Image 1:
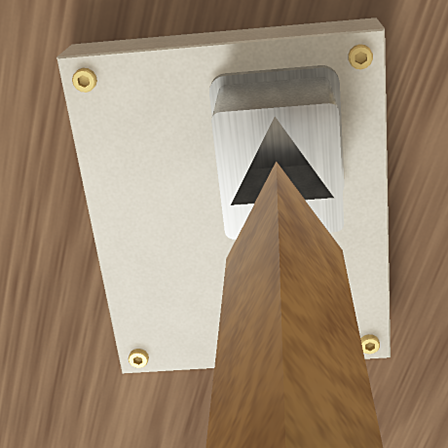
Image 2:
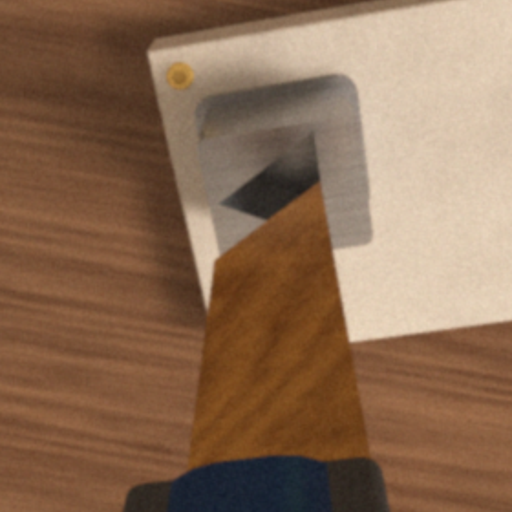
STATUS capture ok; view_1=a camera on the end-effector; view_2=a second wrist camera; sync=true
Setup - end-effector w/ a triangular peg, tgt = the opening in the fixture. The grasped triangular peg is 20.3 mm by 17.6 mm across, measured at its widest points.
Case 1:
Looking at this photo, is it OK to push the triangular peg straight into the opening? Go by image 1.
Yes. It's lined up and straight, so guide it straight in.
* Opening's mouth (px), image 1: (279, 174)
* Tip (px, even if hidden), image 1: (281, 221)
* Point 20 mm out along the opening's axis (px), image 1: (281, 221)
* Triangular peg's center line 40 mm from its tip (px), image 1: (288, 382)
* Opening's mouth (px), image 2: (286, 193)
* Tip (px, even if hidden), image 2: (290, 245)
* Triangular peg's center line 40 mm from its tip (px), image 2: (303, 422)
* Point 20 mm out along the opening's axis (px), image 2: (290, 245)
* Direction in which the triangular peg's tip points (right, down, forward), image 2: [0.02, -0.38, 0.93]
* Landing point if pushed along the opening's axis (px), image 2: (286, 193)
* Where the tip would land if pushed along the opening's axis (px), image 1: (279, 174)
